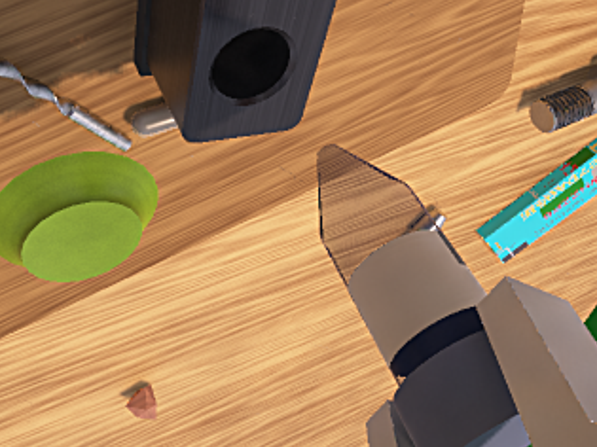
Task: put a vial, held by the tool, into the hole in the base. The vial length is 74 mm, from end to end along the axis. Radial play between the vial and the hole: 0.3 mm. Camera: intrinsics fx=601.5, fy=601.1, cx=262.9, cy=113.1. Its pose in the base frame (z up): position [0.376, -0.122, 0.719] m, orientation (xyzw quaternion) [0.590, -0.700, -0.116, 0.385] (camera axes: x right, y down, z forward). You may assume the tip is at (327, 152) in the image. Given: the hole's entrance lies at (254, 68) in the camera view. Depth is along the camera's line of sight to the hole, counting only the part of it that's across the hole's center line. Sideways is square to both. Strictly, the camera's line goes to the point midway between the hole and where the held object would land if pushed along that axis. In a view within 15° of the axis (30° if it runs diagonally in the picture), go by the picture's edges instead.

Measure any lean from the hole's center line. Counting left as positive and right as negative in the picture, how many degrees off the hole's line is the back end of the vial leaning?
3°
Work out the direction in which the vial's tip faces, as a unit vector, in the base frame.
[0.01, -0.06, -1.00]
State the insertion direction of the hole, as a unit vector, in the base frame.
[0.00, 0.00, -1.00]
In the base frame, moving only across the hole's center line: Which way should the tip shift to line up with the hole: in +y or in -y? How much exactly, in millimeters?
5.3 mm +y
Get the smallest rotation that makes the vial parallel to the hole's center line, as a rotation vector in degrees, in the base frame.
[3, 1, 0]
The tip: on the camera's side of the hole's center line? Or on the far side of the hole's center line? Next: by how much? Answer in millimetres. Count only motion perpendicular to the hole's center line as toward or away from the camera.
5.6 mm to the far side
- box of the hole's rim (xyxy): [214, 31, 292, 102]
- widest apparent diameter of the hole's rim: 85 px
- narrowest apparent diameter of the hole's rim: 62 px
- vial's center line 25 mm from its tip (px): (373, 227)
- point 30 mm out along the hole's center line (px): (299, 134)
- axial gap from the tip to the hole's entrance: 35.9 mm
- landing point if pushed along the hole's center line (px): (270, 73)
